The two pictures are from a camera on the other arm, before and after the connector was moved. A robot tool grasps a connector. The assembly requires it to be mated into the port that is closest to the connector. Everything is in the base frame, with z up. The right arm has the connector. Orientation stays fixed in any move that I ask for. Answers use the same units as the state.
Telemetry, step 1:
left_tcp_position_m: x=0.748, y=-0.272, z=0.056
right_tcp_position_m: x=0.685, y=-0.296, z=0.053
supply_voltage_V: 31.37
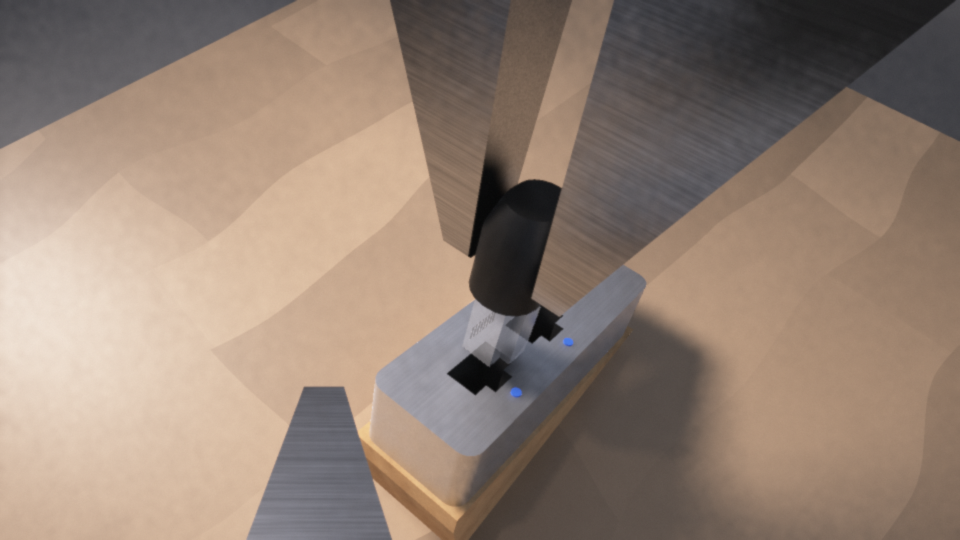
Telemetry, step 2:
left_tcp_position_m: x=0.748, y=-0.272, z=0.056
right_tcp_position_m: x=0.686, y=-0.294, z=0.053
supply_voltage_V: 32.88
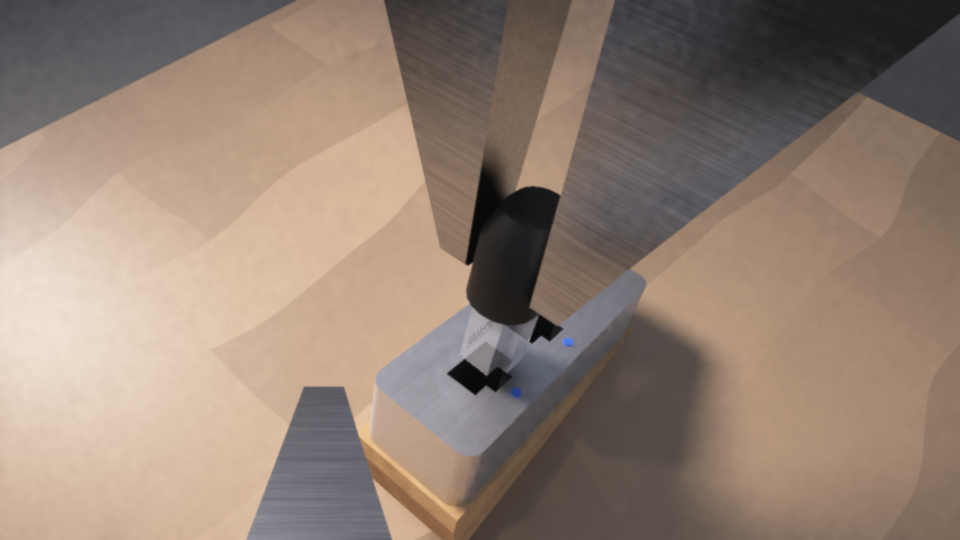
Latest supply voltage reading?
32.88 V

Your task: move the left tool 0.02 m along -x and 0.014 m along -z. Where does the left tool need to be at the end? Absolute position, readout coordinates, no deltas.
x=0.728, y=-0.272, z=0.042
